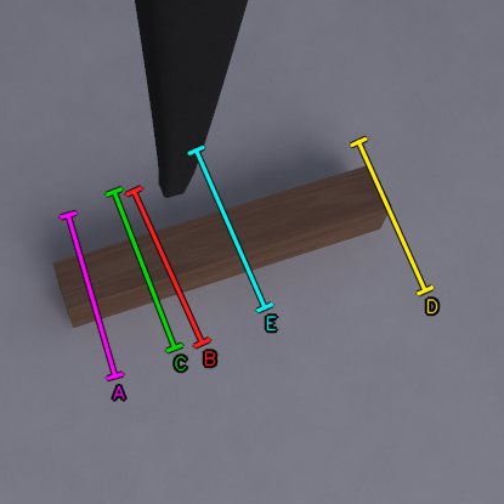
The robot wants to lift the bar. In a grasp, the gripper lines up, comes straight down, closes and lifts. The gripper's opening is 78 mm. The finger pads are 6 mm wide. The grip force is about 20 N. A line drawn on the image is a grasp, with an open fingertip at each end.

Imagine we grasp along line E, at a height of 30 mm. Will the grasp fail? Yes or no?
Yes
